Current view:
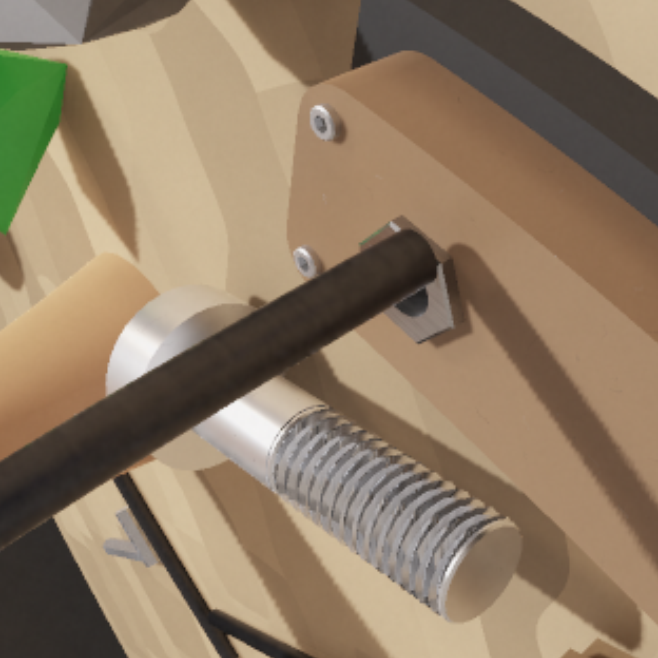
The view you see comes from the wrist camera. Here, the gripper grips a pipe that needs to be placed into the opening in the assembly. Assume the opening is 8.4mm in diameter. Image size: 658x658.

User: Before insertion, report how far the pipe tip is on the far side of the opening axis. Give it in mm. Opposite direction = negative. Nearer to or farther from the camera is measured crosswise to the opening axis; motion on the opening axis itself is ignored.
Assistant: -8.6
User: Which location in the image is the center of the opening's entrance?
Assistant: [403, 285]
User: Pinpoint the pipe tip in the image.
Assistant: [415, 256]
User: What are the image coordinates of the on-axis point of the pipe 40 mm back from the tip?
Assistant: [102, 441]
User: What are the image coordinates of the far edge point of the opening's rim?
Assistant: [386, 295]
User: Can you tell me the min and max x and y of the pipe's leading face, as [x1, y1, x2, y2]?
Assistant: [394, 228, 437, 284]
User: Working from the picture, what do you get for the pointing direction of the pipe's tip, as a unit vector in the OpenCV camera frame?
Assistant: [0.75, -0.52, 0.41]
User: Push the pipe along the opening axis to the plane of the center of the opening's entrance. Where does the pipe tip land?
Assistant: [431, 248]
